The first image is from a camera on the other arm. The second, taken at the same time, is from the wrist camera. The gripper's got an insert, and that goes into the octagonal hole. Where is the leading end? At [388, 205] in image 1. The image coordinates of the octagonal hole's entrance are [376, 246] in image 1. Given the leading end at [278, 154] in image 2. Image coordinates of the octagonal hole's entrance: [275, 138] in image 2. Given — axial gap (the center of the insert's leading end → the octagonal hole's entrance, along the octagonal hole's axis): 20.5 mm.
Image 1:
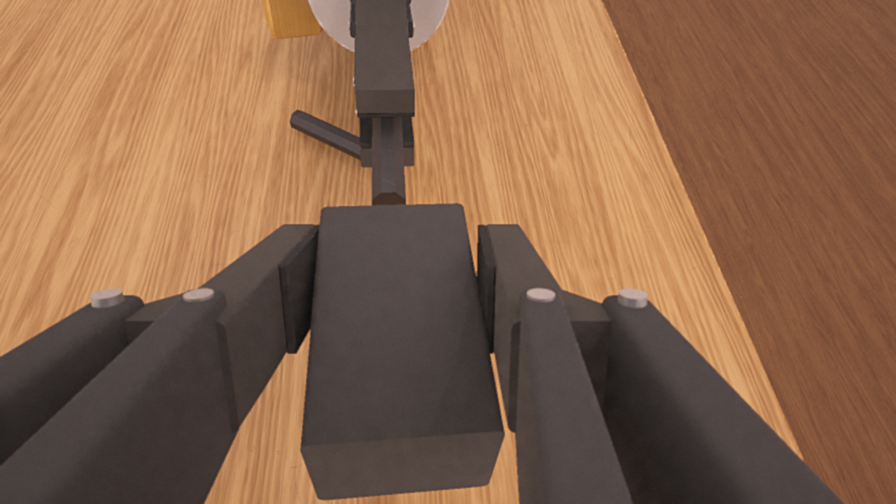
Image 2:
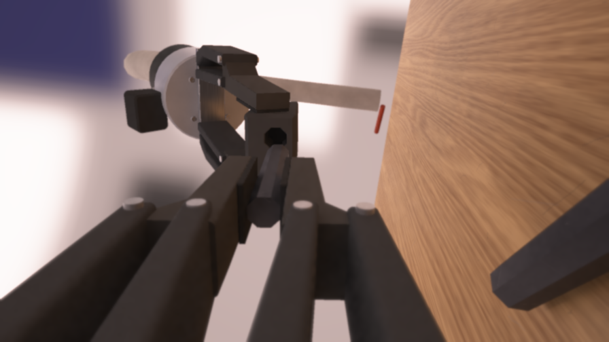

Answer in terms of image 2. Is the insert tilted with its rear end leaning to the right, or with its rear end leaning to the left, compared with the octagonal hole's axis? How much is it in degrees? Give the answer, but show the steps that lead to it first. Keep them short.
Leading end at [278, 154]
50 mm back along its center line: [269, 189]
If it were straight, that would be at [268, 187]
The difference has a component of 1.1 px to the right
At about 2.61 px/mm, that's 1.1 / 2.61 = 0.4 mm
Its rear end leans asin(0.4 / 50) = 0° that way
Final answer: 0 degrees
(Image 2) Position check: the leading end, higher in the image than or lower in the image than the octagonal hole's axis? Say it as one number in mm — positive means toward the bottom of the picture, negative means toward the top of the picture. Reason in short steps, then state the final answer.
Leading end at [278, 154], octagonal hole at [275, 138]
Gap along the axis ≈ 20.5 mm
Pushed straight in, it lands at [280, 145]
Its miss has a component of 7.0 px toward the bottom of the picture
Scale that way ≈ 1.72 px/mm
Offset = 7.0 / 1.72 = 4.1 mm
Final answer: 4.1
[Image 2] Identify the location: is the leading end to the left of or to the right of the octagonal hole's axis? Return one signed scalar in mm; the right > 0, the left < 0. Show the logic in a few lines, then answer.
Leading end at [278, 154], octagonal hole at [275, 138]
Gap along the axis ≈ 20.5 mm
Pushed straight in, it lands at [280, 145]
Its miss has a component of 5.0 px to the right
Scale that way ≈ 1.76 px/mm
Offset = 5.0 / 1.76 = 2.8 mm
Final answer: 2.8
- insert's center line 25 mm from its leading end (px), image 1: [388, 158]
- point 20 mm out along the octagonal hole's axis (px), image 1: [376, 199]
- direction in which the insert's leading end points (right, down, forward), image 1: [0.09, 0.73, -0.68]
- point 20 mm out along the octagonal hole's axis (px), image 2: [272, 146]
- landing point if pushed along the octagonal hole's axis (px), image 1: [390, 252]
